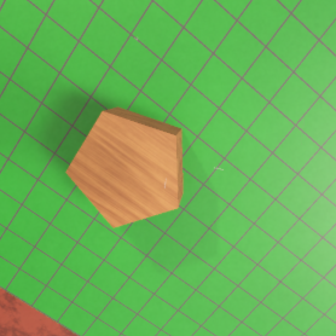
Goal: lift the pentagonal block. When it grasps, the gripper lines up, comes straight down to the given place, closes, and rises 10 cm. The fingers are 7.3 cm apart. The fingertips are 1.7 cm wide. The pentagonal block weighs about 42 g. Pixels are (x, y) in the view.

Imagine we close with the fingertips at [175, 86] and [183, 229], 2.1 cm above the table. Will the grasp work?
Yes
